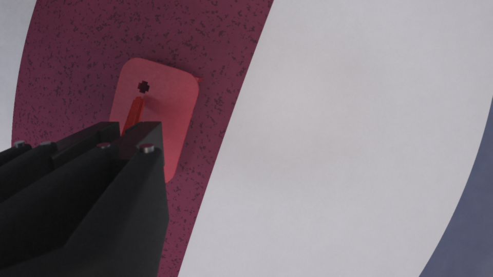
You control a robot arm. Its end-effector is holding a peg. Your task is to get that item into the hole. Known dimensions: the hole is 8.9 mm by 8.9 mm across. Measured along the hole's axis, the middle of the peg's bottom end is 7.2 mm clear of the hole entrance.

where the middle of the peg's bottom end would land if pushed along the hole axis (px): [142, 100]
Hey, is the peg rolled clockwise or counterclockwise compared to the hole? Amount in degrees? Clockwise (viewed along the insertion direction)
counterclockwise, 18 degrees
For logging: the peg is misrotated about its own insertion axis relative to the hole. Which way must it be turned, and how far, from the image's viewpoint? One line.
clockwise 18 degrees
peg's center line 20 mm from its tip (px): [135, 113]
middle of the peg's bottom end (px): [139, 101]
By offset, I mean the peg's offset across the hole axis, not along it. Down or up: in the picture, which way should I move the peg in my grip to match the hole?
up
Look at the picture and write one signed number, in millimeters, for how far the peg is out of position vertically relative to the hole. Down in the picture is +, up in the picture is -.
+9.5 mm
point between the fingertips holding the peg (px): [131, 143]
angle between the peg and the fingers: 19 degrees
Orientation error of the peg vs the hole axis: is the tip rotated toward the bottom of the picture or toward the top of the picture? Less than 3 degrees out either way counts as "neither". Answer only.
up
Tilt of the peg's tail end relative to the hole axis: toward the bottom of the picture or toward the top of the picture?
down
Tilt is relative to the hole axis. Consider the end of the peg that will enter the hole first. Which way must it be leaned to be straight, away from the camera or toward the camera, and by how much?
Toward the camera, 11°
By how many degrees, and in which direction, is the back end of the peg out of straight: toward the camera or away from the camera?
11°, toward the camera
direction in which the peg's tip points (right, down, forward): [-0.25, -0.48, 0.84]
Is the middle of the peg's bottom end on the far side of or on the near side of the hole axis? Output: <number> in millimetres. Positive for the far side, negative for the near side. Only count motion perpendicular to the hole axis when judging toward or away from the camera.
2.9
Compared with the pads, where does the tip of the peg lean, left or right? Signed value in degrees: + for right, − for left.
-14
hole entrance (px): [143, 87]
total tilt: 20 degrees
